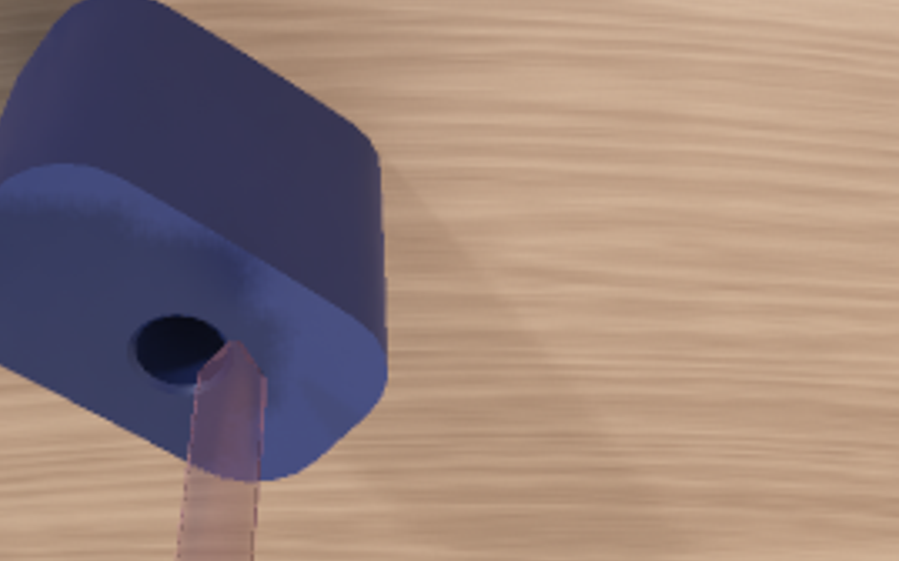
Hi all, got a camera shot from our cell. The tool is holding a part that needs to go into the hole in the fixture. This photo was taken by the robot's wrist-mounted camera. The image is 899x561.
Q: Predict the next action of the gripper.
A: Shift the part 0.007 m to the left and 0.008 m away from the viewer. Then push it straight in.
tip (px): (235,346)
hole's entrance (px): (179,355)
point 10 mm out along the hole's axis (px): (172,404)
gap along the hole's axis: 0.006 m
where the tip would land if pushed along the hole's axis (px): (238,317)
